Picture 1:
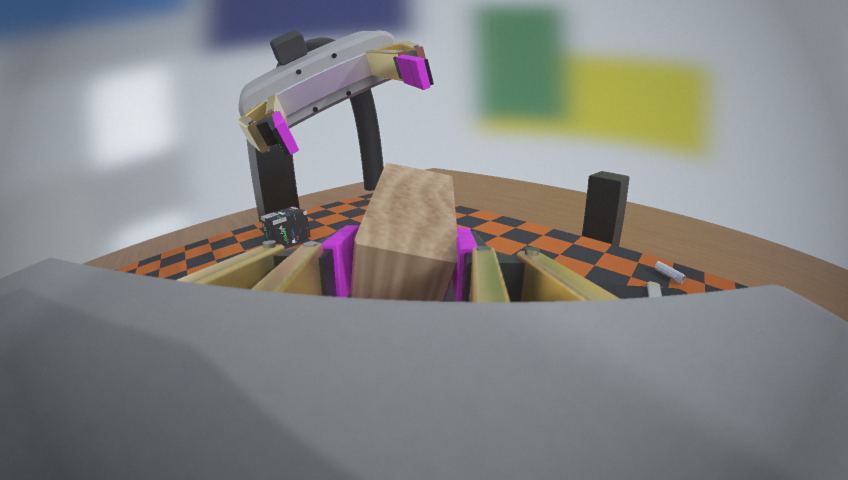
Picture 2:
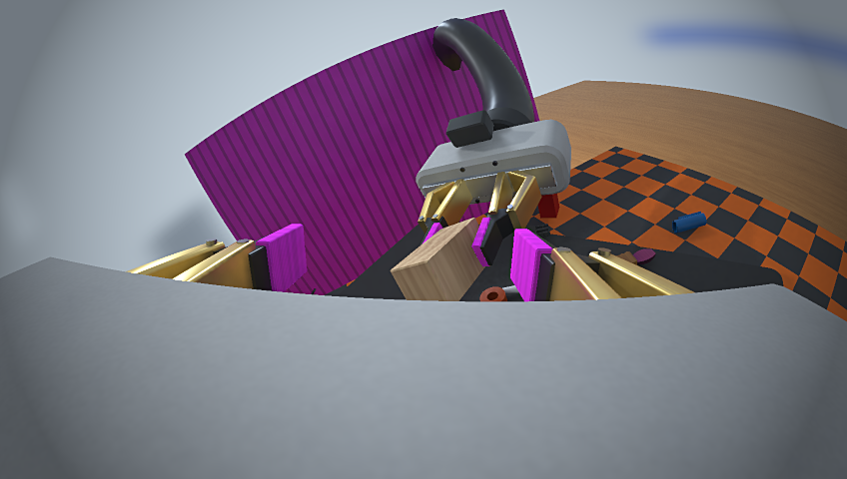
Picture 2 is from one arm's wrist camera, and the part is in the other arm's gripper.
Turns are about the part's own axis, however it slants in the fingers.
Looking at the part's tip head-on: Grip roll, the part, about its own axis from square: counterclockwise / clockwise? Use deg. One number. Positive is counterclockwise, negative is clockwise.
12

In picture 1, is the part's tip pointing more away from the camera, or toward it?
Away

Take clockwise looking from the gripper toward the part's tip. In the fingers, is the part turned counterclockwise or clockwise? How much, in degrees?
12° clockwise

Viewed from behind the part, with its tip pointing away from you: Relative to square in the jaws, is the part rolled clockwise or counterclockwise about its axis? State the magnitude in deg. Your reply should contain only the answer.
12° clockwise

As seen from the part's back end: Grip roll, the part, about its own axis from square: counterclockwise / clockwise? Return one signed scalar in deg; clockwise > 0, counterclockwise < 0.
12
